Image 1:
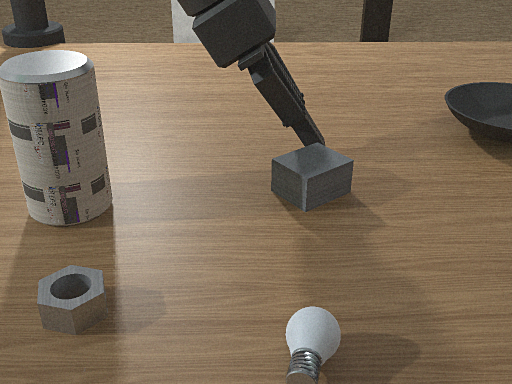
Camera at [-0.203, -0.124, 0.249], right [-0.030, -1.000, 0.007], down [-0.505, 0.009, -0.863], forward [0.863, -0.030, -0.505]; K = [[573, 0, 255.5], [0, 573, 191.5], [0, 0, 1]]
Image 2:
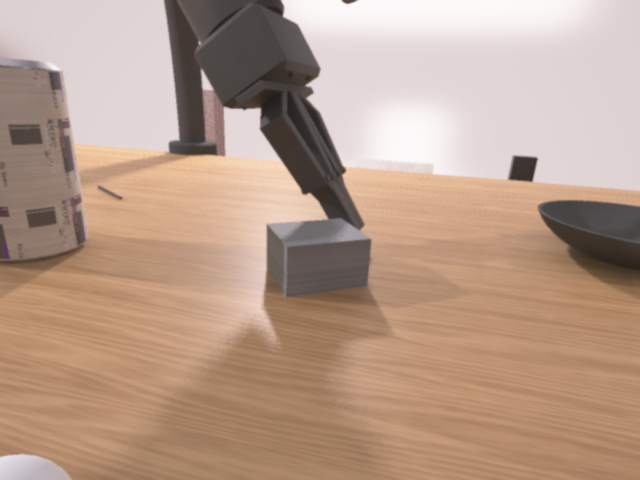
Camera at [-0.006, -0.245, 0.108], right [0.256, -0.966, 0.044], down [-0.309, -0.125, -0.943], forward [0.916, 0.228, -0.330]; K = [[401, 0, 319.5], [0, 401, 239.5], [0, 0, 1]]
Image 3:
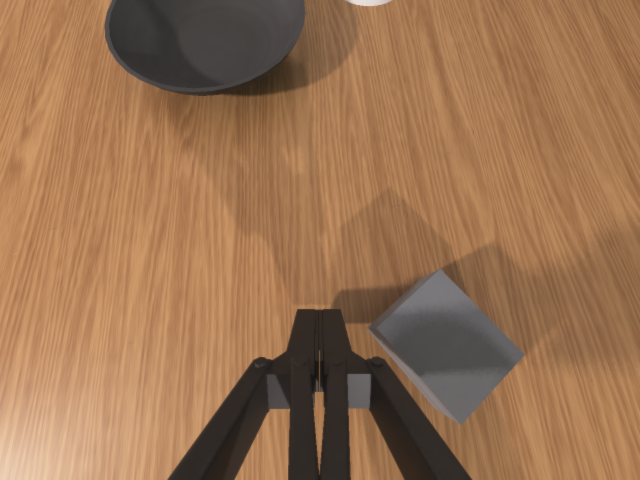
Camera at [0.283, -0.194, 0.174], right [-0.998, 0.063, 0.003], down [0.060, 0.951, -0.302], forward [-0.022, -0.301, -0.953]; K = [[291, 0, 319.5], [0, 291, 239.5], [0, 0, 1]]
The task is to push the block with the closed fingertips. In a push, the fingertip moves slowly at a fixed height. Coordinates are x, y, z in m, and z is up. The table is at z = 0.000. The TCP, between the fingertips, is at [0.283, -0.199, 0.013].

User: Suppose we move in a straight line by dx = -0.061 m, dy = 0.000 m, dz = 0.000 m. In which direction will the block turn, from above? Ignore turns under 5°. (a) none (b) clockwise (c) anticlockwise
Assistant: b

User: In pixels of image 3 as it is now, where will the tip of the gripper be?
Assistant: [431, 313]

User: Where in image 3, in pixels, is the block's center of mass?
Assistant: [436, 340]

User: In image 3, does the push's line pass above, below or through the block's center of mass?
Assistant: Above it

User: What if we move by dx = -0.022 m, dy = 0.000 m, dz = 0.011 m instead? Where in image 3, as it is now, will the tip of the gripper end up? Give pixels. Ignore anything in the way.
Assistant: [362, 318]
